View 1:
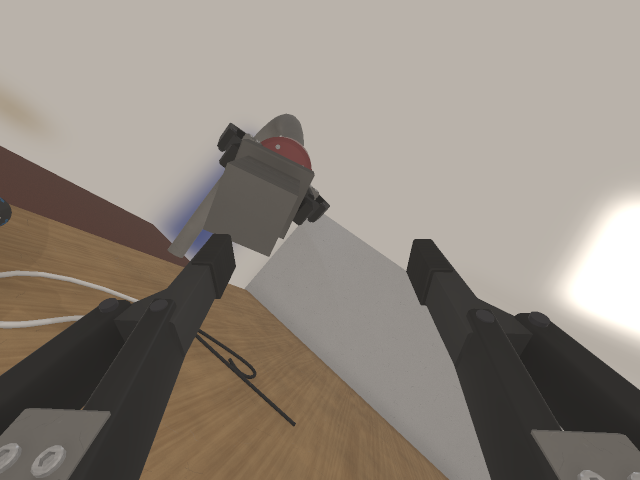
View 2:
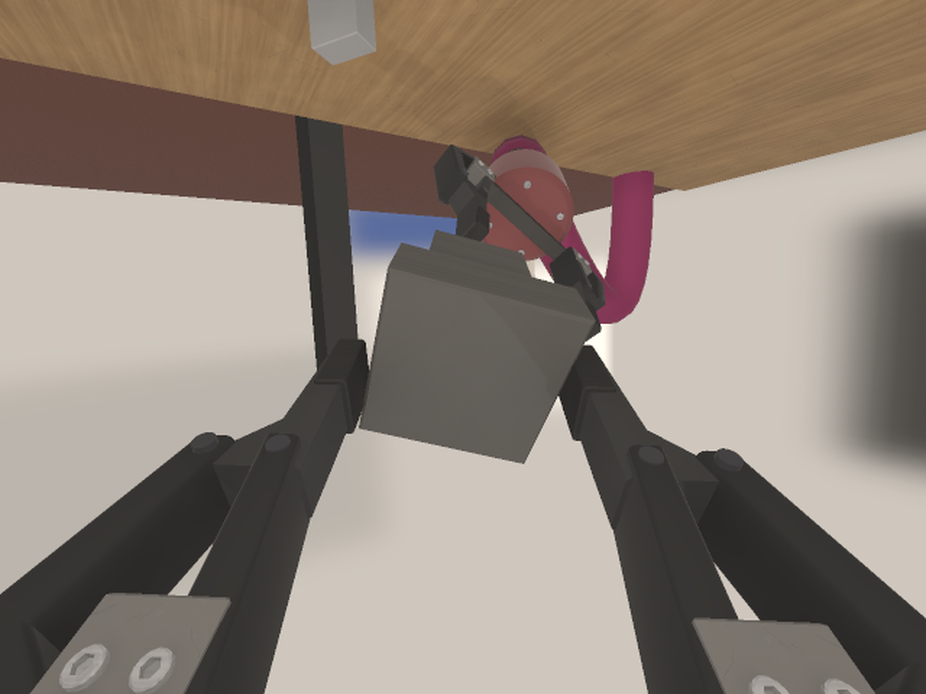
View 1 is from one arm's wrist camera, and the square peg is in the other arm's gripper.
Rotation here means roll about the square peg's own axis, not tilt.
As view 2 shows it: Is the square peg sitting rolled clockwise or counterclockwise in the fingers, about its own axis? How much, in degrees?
14.1° clockwise
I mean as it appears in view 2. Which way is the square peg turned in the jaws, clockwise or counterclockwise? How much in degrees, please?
14.1° clockwise
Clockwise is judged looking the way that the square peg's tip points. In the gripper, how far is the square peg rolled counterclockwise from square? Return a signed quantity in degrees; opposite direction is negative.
-14.1
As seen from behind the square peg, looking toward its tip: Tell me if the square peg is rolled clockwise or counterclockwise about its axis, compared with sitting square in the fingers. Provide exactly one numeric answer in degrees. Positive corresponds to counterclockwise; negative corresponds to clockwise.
-14.1
